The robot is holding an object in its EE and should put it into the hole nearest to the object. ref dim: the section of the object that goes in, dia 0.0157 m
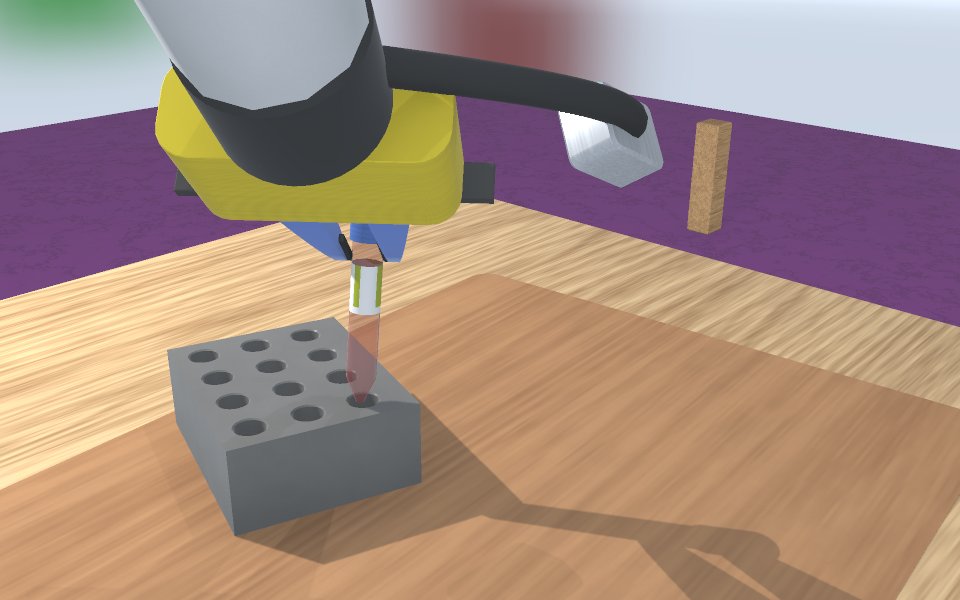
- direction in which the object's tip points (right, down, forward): [-0.08, 0.95, 0.29]
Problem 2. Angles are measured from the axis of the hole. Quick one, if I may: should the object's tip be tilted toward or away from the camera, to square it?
Away
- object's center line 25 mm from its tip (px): (362, 356)
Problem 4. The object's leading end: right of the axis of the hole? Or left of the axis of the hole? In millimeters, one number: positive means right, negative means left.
-1.8
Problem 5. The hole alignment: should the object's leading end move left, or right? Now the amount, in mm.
1.8 mm right
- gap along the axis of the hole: 1.6 mm
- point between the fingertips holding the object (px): (368, 257)
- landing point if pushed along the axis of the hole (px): (360, 404)
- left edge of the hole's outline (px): (347, 400)
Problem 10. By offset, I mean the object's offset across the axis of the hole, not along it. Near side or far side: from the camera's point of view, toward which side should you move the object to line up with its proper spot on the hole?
Far side
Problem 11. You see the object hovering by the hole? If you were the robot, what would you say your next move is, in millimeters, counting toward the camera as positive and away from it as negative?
-4.9 mm
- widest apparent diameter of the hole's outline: 31 px
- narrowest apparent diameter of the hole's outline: 15 px
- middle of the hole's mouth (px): (363, 399)
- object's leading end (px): (359, 401)
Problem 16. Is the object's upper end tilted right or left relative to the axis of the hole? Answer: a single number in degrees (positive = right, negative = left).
+5
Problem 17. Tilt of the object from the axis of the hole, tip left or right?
left
